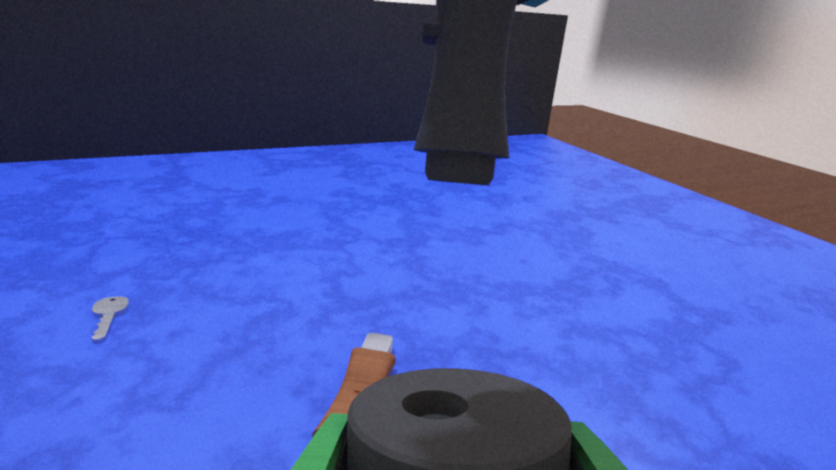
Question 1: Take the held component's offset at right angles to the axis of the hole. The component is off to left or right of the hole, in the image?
Right
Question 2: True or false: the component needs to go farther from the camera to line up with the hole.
True
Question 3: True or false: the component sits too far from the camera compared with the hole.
False
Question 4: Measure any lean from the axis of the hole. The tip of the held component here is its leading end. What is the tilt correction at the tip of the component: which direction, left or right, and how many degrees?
Right, 4°
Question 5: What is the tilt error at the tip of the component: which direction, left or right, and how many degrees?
Left, 4°
